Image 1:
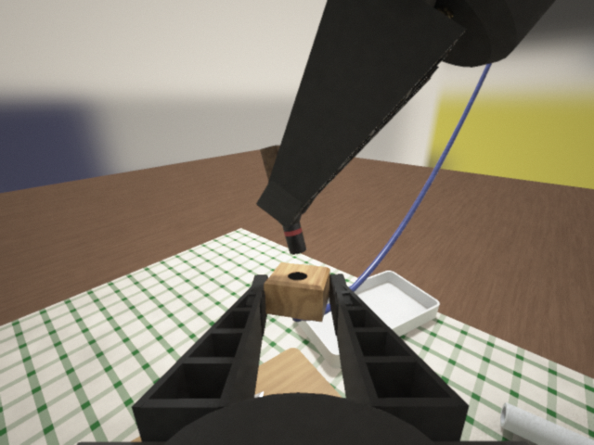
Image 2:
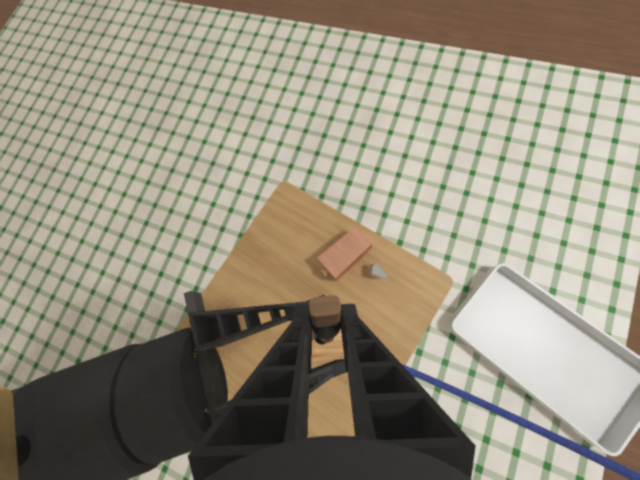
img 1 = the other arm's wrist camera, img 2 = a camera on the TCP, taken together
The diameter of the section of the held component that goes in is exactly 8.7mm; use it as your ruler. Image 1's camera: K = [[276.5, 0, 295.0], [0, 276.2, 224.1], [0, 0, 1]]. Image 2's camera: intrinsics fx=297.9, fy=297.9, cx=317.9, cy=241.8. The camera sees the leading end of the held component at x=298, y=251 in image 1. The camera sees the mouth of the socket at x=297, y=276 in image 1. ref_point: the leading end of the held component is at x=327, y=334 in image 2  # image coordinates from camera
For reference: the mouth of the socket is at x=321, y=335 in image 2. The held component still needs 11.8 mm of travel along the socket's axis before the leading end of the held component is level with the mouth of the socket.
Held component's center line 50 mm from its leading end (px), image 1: x=271, y=148
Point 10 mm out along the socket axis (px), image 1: x=297, y=256
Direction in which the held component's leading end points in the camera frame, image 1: [0.24, 0.95, 0.21]
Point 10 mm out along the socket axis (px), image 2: x=322, y=336
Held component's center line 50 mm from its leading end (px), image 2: x=325, y=306
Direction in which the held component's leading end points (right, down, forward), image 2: [0.04, 0.50, 0.86]
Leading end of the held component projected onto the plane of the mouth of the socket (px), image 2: x=326, y=334
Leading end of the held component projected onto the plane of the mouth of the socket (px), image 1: x=298, y=273

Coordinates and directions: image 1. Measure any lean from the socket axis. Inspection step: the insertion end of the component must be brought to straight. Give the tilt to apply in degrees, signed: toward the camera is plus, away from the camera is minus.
-2.1°

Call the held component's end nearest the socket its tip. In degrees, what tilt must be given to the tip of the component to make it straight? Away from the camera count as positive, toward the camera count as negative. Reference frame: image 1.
+2.1°

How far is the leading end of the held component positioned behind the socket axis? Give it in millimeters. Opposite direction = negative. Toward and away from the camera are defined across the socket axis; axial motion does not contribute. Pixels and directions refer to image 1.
2.9

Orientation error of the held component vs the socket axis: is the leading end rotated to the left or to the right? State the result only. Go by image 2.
Right

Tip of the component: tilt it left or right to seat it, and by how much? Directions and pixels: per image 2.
Left by 2.6°

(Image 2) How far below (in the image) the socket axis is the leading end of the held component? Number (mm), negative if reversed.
-0.7
